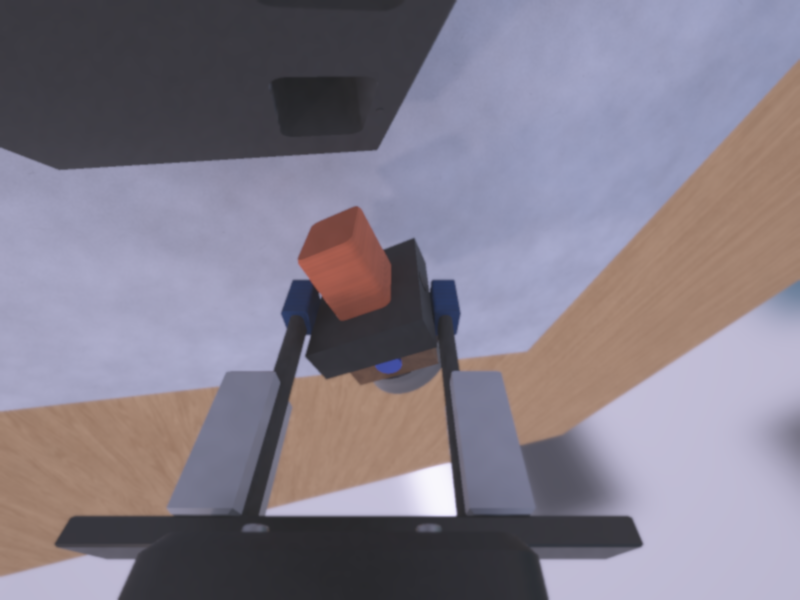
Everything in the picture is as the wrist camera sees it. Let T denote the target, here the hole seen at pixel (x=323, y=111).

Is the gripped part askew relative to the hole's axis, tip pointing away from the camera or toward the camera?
toward

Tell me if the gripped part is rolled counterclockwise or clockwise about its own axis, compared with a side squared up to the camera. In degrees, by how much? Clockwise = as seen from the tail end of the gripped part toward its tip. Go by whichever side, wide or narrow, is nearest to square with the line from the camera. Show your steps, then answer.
Across its tip, its midline runs from (304, 241) to (355, 220)
Square to the camera, that would run from (304, 246) to (354, 216)
So it's rolled about 22° counterclockwise
Final answer: 22 deg counterclockwise

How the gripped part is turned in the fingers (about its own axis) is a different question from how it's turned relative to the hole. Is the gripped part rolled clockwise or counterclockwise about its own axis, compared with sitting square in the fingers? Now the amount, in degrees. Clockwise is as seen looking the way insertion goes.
1 deg clockwise

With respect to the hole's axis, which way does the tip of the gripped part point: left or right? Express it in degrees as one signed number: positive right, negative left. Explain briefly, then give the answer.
Tip at (329, 231)
50 mm back along its center line: (385, 321)
If it were straight, that would be at (350, 359)
The difference has a component of 42.4 px right
At about 2.35 px/mm, that's 42.4 / 2.35 = 18.0 mm
Its tail end leans asin(18.0 / 50) = 21° that way, so its tip points left
Final answer: -21

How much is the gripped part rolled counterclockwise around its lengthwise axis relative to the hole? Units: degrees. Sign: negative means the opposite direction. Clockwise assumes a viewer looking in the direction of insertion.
23

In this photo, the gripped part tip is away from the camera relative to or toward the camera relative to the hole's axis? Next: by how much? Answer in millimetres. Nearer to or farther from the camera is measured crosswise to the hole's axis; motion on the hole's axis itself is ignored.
35.1 mm away

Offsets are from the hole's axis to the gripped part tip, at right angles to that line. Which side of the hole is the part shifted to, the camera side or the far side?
The far side, 35.1 mm.
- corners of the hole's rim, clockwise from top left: (266, 77), (381, 76), (361, 133), (281, 137)
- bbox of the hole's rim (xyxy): [266, 76, 381, 137]
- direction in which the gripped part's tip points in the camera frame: [-0.39, -0.71, -0.59]
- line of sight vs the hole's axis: 67 deg
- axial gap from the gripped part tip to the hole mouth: 26.7 mm
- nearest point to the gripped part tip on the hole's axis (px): (340, 216)
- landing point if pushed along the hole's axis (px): (317, 156)
